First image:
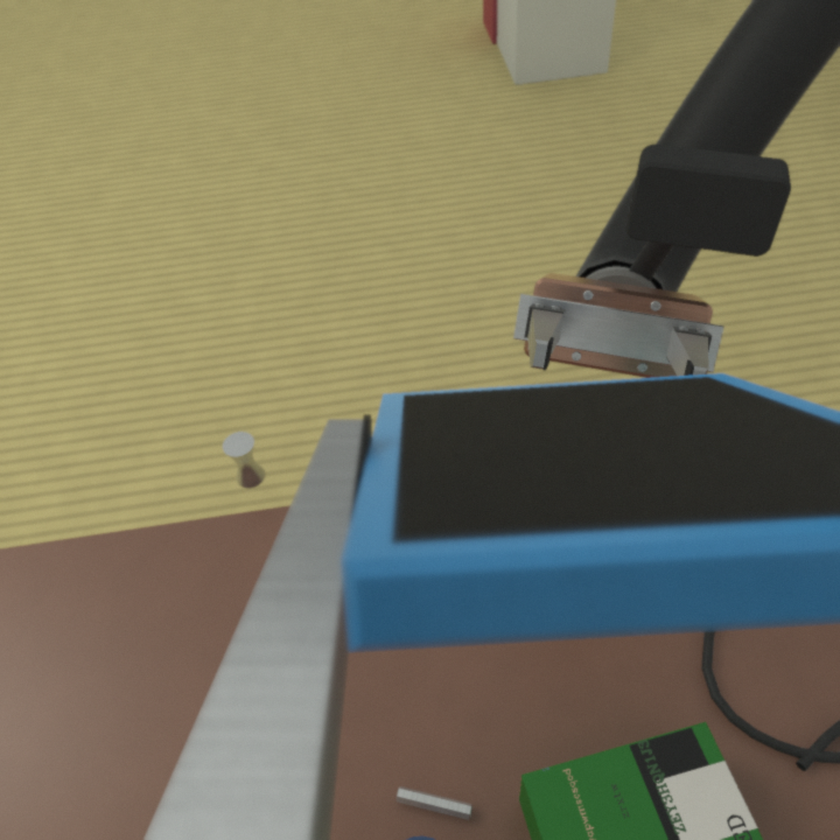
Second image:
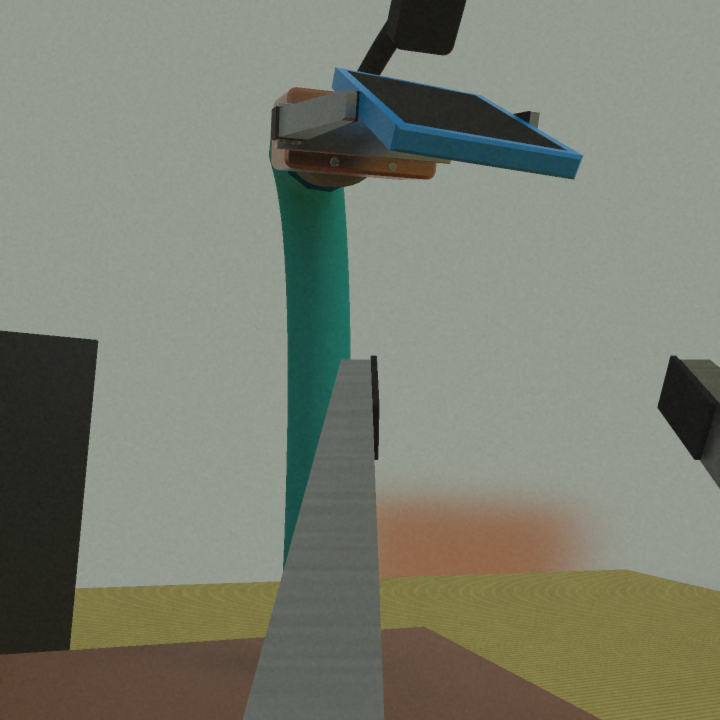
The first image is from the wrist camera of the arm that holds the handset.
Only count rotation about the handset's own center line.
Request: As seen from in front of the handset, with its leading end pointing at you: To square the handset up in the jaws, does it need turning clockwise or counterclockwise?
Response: Counterclockwise
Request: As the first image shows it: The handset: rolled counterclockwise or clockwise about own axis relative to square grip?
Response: Counterclockwise
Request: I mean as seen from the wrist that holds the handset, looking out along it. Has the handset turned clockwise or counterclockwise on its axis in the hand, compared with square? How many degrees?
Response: Counterclockwise, 3°
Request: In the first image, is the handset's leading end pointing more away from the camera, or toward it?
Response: Away
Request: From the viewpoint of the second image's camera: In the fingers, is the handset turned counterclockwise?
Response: No
